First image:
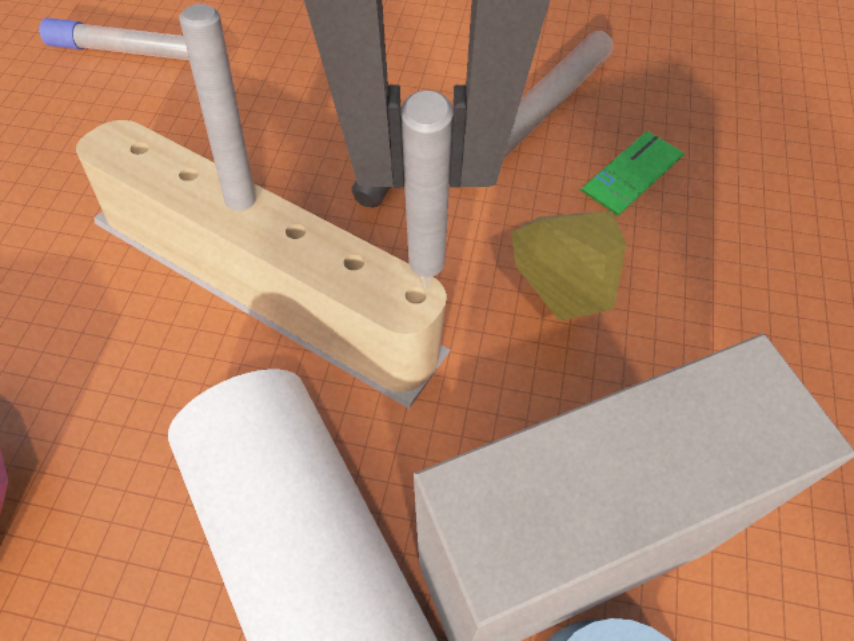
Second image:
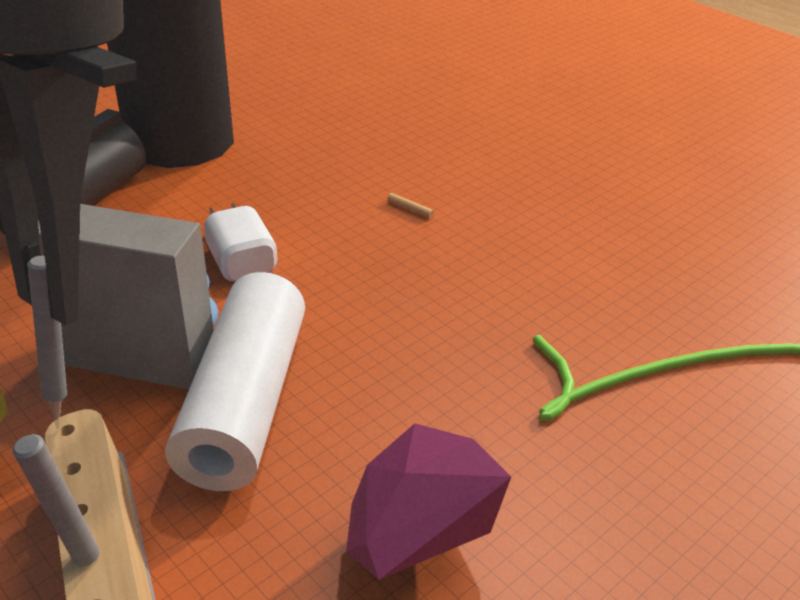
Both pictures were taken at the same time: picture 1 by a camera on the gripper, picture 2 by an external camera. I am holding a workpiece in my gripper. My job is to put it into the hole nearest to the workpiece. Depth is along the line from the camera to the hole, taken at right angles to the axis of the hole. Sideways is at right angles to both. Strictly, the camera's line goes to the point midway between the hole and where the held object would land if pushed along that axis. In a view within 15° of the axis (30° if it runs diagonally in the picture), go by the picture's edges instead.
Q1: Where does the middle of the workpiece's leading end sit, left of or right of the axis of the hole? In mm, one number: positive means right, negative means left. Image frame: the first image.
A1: 3
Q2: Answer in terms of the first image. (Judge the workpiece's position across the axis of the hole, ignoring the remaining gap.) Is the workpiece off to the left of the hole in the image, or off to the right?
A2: It's off to the right.
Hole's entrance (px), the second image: [67, 430]
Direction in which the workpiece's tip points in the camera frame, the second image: [-0.12, 0.85, 0.51]
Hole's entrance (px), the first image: [415, 295]
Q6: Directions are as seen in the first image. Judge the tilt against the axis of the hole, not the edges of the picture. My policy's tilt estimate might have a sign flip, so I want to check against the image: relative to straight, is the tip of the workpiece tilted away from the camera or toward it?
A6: The tip is tilted away from the camera.
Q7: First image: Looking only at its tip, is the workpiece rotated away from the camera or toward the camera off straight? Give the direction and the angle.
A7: Away from the camera, 15°
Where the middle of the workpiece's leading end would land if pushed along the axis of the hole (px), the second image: [58, 430]
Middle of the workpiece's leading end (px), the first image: [426, 287]
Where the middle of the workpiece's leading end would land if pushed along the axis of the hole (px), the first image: [426, 290]
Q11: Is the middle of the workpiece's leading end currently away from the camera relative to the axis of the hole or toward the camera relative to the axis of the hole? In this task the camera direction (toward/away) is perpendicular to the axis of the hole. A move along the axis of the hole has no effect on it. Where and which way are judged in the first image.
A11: Away
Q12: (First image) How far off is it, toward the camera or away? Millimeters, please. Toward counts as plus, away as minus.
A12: -2 mm
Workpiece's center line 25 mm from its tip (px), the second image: [52, 376]
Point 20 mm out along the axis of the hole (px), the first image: [419, 245]
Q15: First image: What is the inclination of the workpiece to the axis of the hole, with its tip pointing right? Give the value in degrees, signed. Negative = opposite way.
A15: 2
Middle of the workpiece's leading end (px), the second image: [57, 428]
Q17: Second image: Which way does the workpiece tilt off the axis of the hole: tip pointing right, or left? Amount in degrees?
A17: 15 degrees left
